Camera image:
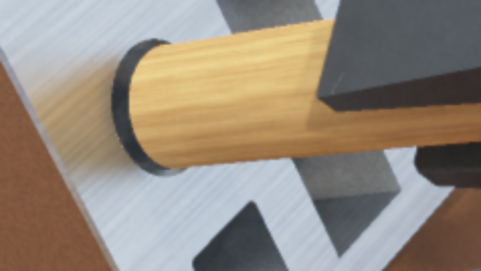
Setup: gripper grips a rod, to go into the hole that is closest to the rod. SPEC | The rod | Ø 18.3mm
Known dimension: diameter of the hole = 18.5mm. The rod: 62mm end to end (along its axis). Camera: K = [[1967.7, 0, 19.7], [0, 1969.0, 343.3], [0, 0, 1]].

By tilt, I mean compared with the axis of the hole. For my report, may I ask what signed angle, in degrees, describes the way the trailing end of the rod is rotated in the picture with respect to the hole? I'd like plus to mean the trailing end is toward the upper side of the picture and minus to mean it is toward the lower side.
-2°
